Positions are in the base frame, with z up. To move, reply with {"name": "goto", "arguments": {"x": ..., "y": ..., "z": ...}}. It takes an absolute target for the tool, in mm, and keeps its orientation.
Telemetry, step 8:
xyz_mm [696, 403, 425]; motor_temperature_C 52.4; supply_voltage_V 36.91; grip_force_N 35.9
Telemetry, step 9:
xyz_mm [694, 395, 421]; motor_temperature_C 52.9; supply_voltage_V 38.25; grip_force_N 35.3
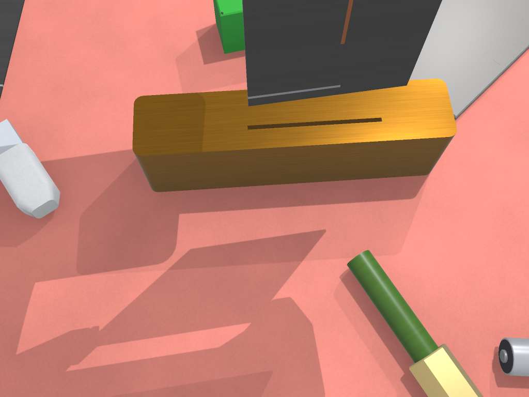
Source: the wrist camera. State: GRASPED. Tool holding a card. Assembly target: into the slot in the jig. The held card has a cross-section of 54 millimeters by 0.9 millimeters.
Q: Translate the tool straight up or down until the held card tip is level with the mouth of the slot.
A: {"name": "goto", "arguments": {"x": 694, "y": 395, "z": 384}}

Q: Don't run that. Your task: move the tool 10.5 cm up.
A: {"name": "goto", "arguments": {"x": 694, "y": 395, "z": 526}}
